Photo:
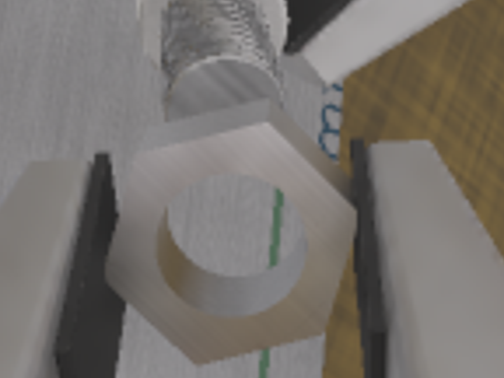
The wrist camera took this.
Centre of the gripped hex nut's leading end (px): [236, 211]
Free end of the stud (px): [226, 111]
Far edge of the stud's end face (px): [234, 164]
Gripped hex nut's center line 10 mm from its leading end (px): [231, 245]
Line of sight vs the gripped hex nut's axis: 17 degrees
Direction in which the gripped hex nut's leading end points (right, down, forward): [-0.10, -0.21, 0.97]
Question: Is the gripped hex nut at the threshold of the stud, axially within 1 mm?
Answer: No
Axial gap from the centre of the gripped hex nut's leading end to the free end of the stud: 0.9 cm
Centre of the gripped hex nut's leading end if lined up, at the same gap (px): [232, 153]
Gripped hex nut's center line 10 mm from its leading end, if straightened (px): [245, 270]
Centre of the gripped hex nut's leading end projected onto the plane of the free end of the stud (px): [230, 167]
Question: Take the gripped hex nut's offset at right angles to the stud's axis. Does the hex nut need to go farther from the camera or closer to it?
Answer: Closer to the camera, by 6 mm.
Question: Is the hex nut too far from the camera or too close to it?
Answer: Too far from the camera, by 6 mm.
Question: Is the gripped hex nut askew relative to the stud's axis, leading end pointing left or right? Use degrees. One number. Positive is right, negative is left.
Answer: 5
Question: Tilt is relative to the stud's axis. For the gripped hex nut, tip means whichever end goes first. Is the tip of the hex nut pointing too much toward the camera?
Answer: No
